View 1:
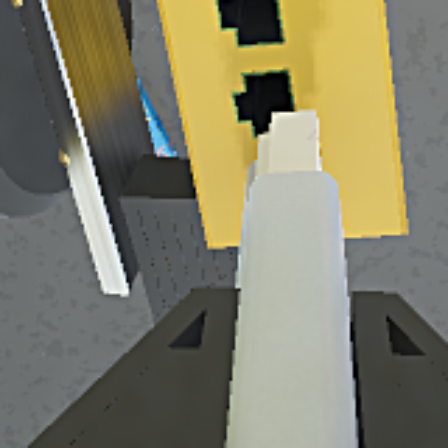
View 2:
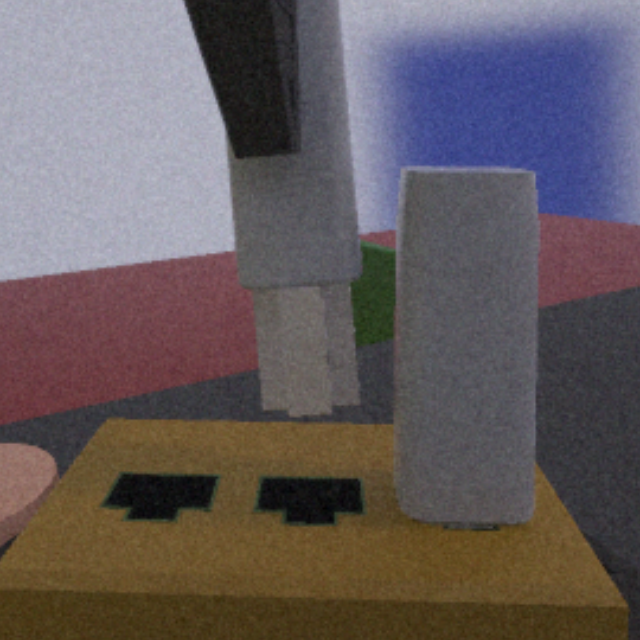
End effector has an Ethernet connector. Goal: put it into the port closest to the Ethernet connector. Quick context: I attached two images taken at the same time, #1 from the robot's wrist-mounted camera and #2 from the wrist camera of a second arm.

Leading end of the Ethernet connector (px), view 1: (297, 145)
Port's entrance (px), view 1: (270, 104)
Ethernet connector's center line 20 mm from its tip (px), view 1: (297, 248)
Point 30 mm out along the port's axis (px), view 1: (260, 265)
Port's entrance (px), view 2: (310, 494)
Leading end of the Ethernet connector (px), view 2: (312, 398)
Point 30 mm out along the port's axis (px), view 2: (312, 240)
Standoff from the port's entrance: 9.6 mm
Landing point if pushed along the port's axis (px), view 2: (312, 474)
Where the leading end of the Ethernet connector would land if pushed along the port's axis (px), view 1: (298, 102)

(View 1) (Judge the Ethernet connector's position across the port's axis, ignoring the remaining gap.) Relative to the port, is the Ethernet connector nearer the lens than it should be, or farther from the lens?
Nearer

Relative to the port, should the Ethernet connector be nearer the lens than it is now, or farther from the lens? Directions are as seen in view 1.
Farther

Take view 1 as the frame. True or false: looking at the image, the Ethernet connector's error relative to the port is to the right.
True

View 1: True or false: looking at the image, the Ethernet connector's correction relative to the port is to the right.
False

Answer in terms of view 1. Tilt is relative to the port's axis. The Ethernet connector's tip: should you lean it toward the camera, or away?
toward

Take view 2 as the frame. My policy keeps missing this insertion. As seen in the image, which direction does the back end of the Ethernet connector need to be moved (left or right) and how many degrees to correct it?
Right, 5 degrees

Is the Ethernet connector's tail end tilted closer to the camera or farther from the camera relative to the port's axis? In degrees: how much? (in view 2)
1 degree farther
